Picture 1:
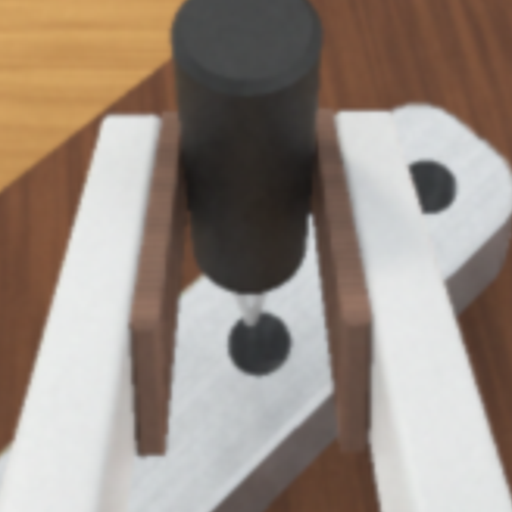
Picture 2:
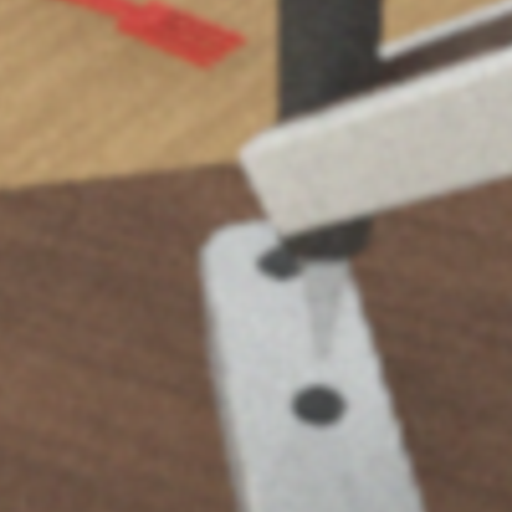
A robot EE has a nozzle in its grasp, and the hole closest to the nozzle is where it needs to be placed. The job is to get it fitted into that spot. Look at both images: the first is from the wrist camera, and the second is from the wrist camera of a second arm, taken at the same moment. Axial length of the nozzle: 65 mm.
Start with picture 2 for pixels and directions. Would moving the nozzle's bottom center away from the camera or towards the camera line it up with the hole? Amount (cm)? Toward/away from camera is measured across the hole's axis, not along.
0.0 cm
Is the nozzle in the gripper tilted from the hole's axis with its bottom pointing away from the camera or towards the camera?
towards
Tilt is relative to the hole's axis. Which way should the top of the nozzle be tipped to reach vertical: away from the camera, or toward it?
toward
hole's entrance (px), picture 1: (259, 343)
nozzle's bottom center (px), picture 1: (250, 319)
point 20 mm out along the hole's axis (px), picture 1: (242, 292)
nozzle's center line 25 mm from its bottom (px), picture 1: (249, 233)
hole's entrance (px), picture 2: (318, 405)
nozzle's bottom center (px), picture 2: (321, 361)
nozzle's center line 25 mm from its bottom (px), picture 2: (324, 226)
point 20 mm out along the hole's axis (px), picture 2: (320, 316)
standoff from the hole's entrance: 1.0 cm
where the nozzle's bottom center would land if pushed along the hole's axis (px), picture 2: (320, 406)
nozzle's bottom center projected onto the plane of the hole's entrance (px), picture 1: (259, 345)
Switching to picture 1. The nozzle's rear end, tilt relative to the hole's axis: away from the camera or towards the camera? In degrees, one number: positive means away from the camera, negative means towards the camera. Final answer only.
1
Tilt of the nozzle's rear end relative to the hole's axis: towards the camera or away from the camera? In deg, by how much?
1° away
